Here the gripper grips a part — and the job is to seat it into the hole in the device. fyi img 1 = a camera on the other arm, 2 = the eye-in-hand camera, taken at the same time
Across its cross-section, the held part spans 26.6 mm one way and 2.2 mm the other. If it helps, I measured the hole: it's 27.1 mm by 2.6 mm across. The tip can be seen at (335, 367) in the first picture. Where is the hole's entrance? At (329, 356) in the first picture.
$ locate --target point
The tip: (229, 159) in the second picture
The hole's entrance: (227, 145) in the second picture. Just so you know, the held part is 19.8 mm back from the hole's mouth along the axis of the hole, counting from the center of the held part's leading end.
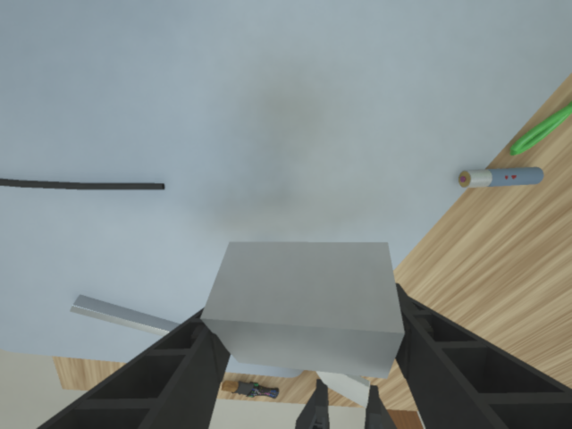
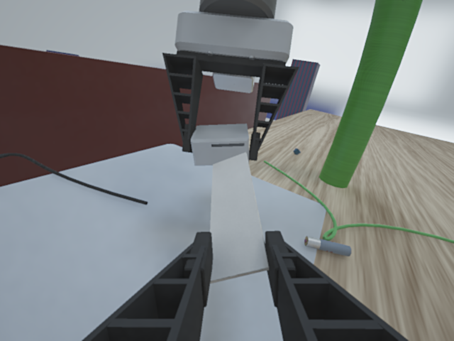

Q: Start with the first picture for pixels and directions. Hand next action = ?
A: Tilt the part's back end 4° left and 5° to the near side, pivoting on its tip. Roll it 20° clockwise, as seen from its back end. Move the part 1.9 mm left and 2.4 mm to the near side. Then slide it straight in.
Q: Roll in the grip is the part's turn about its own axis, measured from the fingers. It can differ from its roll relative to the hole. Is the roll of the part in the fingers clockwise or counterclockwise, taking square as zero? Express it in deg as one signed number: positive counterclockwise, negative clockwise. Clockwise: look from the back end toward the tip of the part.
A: 20
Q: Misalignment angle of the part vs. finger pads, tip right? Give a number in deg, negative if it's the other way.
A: -3
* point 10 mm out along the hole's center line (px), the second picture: (227, 150)
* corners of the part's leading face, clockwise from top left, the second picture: (212, 164), (245, 152), (246, 154), (214, 166)
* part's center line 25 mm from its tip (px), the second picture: (231, 181)
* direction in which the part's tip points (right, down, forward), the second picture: [-0.03, -0.60, 0.80]
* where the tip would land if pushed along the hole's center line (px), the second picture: (229, 148)
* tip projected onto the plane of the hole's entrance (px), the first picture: (334, 349)
